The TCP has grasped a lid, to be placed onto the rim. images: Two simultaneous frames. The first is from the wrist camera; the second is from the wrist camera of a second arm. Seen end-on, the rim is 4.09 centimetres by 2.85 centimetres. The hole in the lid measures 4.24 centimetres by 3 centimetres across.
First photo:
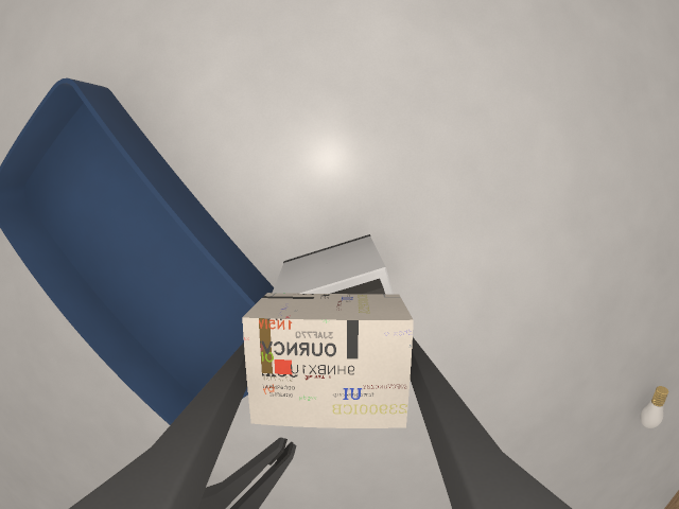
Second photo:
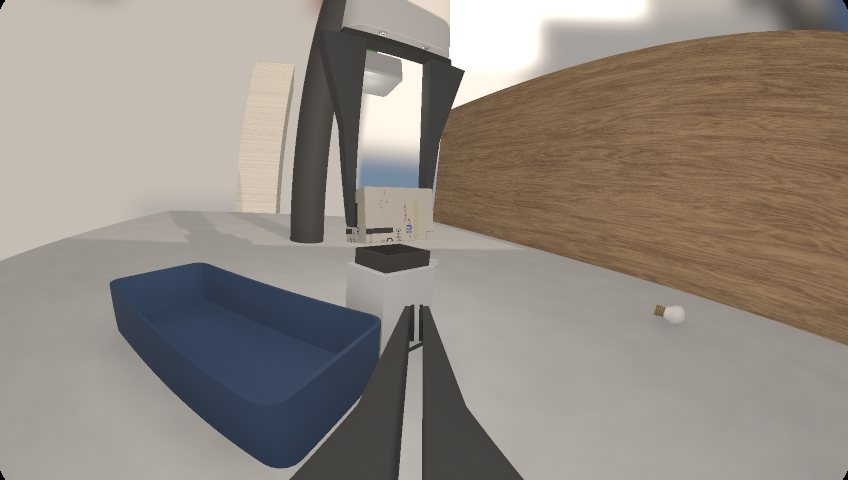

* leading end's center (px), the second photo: [389, 240]
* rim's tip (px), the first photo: [340, 337]
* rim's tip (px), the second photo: [394, 249]

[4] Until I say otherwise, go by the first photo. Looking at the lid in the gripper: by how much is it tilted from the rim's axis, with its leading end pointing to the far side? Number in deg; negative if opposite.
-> 9
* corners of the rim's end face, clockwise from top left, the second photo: [355, 247], [399, 243], [430, 250], [386, 256]

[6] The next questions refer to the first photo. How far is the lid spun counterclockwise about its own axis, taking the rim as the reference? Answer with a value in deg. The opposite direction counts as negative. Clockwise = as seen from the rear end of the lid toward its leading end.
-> -17
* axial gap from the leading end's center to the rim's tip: 5.5 mm
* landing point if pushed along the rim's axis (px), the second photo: [388, 248]
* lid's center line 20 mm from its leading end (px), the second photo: [388, 209]
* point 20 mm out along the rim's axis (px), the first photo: [342, 365]
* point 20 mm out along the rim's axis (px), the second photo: [396, 218]
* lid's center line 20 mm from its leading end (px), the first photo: [329, 360]

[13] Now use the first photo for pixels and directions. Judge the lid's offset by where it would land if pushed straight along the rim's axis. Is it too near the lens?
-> Yes
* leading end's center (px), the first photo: [332, 339]
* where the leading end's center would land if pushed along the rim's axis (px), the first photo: [332, 332]
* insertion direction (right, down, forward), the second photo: [-0.10, 0.99, 0.14]

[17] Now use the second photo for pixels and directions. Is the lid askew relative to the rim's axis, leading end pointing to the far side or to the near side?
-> near side

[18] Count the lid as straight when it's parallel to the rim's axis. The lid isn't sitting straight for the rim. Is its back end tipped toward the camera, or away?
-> Away
